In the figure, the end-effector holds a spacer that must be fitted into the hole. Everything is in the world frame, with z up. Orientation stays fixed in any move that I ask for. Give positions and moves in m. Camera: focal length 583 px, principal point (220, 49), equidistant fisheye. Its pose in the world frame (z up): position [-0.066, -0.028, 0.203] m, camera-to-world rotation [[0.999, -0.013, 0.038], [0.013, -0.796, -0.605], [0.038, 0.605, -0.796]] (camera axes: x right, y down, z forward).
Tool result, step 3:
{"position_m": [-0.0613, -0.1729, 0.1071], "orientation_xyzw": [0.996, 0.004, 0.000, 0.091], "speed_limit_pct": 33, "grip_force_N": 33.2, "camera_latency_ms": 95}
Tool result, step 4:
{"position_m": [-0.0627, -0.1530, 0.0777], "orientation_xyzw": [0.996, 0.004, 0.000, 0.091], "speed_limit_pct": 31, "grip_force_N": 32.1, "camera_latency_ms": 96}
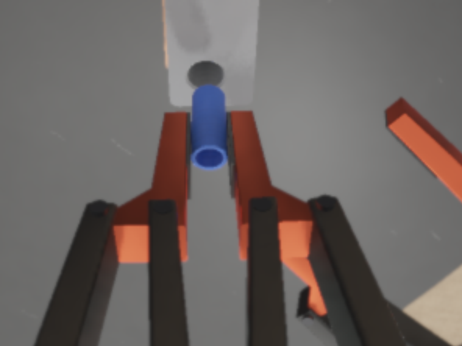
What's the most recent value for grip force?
32.1 N
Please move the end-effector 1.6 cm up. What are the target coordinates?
[-0.0627, -0.1530, 0.0937]
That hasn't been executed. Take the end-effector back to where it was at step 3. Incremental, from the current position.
[0.0014, -0.0199, 0.0294]
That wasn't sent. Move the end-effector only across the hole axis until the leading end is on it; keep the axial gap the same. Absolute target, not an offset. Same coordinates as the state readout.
[-0.0634, -0.1534, 0.0777]
